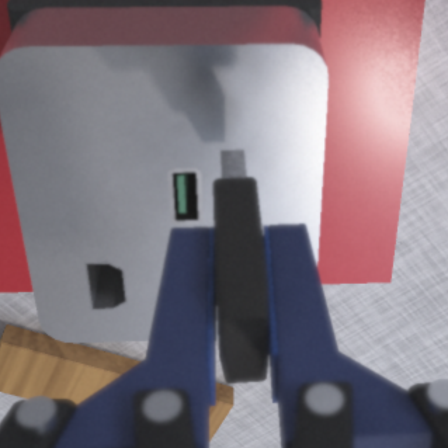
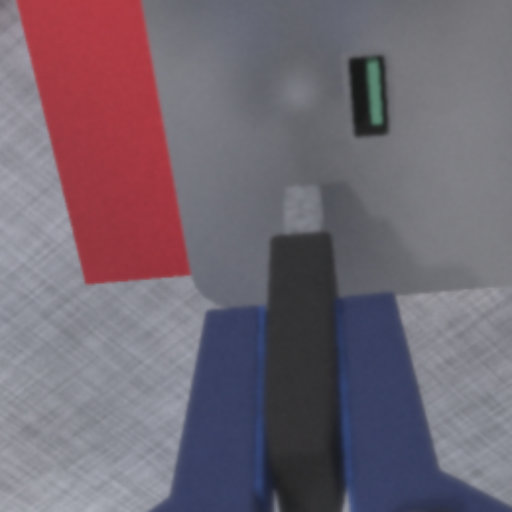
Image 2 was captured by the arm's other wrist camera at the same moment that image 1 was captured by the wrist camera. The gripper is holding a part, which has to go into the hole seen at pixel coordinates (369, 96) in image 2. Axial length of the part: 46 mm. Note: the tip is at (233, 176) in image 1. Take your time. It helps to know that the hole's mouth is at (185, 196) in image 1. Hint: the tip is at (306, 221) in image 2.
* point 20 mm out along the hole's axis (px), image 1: (181, 260)
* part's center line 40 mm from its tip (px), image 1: (243, 321)
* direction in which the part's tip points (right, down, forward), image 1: [-0.08, -0.49, 0.87]
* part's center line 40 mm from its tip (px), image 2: (306, 447)
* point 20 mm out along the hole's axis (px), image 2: (379, 174)
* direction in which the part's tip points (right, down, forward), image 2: [-0.03, -0.57, 0.82]
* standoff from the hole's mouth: 10.6 mm
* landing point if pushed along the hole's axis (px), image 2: (305, 179)
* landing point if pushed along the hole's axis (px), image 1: (232, 146)
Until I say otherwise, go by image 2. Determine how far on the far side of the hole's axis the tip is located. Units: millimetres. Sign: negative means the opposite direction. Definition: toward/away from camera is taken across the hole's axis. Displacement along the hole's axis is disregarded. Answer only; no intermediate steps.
+12.4
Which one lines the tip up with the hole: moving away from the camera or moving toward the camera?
toward
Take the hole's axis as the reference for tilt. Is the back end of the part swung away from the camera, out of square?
Yes
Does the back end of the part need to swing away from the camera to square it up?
No
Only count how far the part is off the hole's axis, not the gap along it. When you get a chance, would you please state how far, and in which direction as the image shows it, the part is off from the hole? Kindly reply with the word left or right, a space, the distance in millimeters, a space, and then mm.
left 9.9 mm
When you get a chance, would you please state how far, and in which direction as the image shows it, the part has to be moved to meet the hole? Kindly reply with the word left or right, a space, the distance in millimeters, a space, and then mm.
right 9.9 mm
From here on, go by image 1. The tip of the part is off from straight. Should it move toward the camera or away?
toward
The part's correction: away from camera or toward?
Away from the camera.
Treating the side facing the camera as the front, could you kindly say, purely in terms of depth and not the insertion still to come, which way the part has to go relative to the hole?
Toward the back
